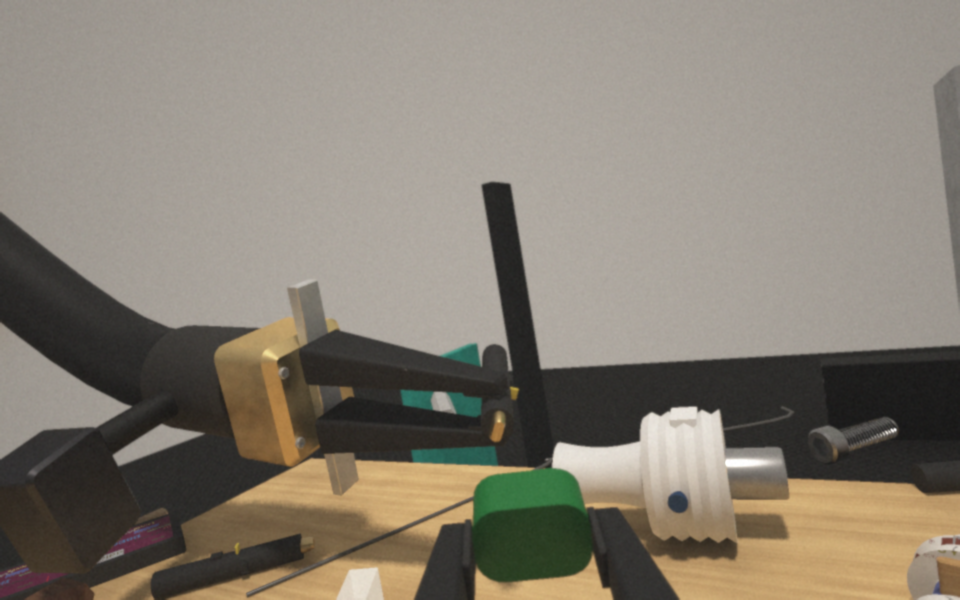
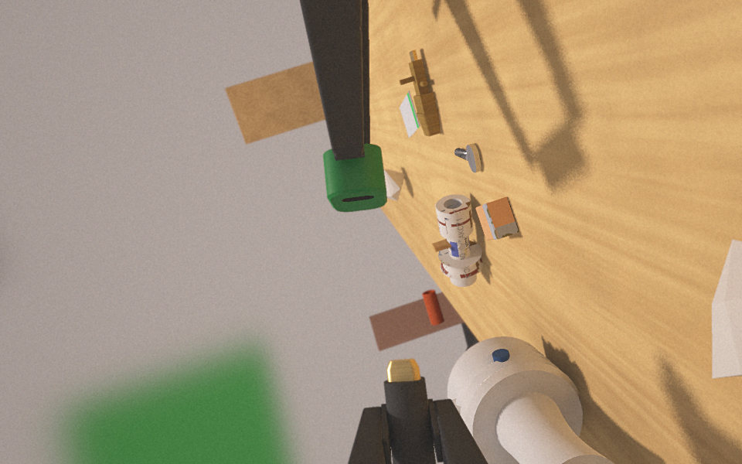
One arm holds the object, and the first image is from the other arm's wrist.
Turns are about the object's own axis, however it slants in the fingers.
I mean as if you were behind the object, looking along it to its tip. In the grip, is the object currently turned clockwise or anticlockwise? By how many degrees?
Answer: 20° anticlockwise
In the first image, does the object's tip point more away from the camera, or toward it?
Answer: toward
